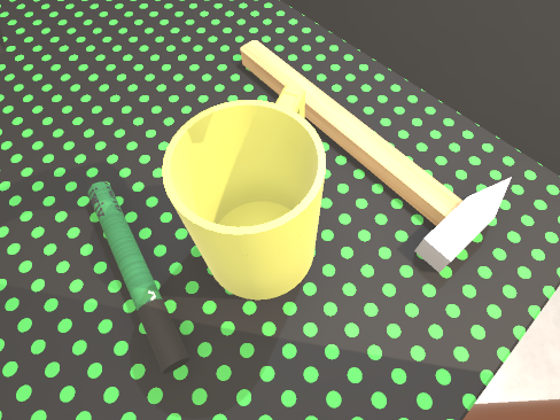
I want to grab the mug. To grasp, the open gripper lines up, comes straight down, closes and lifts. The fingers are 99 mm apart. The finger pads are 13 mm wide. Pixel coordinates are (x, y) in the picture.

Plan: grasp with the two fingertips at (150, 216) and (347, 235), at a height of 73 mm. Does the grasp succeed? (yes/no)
yes
